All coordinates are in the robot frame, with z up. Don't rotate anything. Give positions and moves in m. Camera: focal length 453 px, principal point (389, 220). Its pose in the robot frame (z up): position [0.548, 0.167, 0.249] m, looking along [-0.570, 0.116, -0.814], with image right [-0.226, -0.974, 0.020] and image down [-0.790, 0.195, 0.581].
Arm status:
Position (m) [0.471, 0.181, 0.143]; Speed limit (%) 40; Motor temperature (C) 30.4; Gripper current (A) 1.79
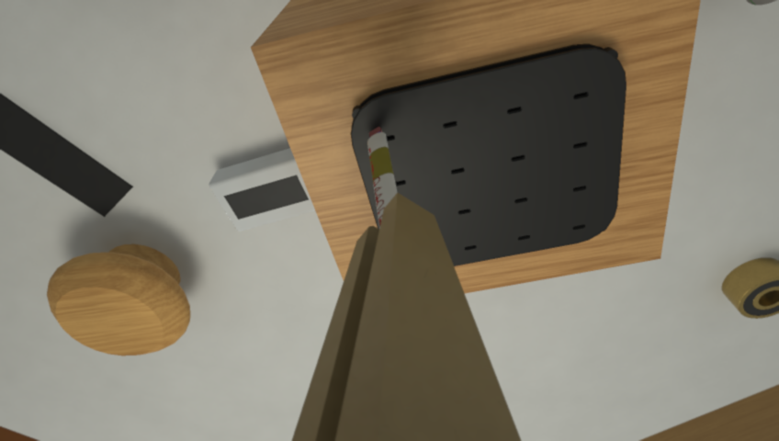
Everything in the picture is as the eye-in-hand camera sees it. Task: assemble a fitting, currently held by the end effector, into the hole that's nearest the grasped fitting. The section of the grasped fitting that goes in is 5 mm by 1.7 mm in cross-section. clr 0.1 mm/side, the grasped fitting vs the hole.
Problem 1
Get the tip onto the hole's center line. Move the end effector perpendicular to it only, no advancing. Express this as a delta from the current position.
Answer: [-0.004, -0.004, 0.000]

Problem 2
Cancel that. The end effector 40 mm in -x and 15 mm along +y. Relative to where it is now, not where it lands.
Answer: [-0.040, 0.015, 0.000]
